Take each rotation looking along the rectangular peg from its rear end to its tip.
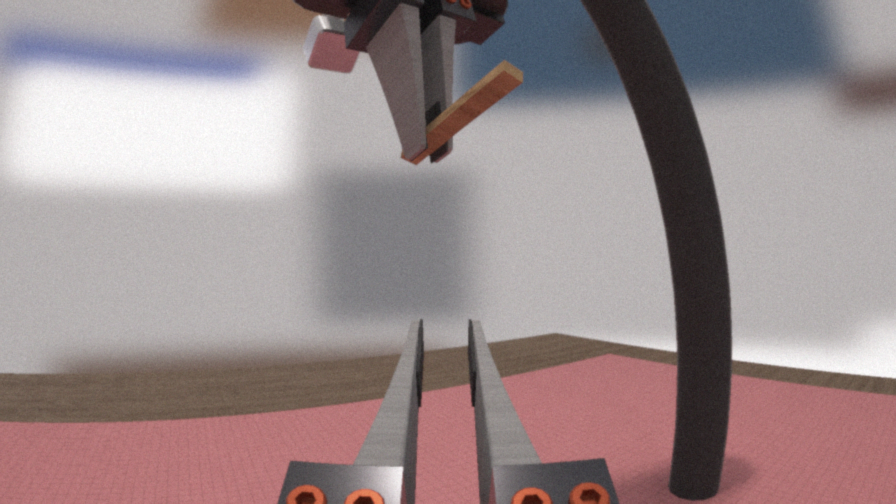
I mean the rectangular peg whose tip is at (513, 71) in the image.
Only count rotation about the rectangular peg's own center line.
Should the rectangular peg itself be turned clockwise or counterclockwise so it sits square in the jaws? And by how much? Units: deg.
clockwise, 20°
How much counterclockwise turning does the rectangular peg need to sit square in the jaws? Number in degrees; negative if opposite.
-20
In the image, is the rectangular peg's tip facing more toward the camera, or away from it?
toward
